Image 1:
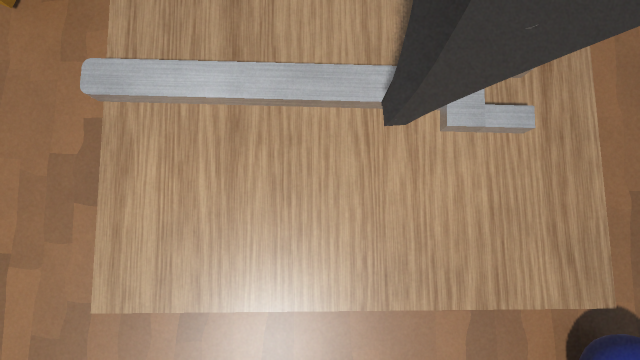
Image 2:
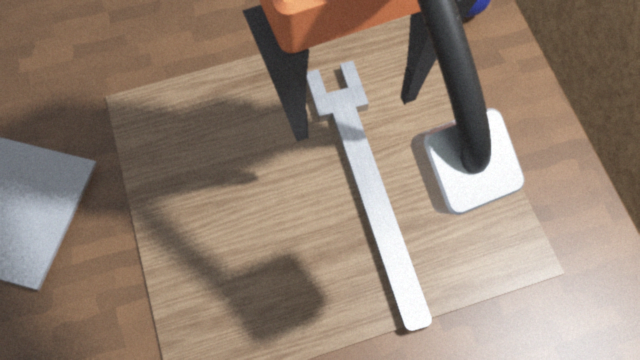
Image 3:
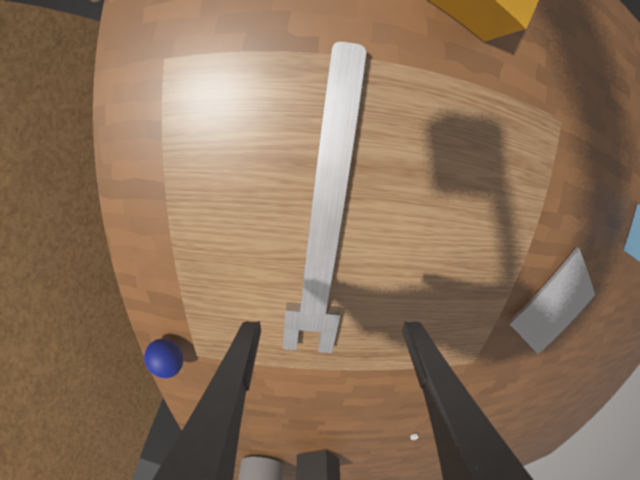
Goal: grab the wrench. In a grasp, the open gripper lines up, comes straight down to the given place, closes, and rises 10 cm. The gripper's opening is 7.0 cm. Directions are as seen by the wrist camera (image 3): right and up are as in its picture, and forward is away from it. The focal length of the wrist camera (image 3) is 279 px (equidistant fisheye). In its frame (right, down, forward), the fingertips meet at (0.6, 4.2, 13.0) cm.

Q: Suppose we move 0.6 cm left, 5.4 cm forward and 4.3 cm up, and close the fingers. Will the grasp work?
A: Yes.
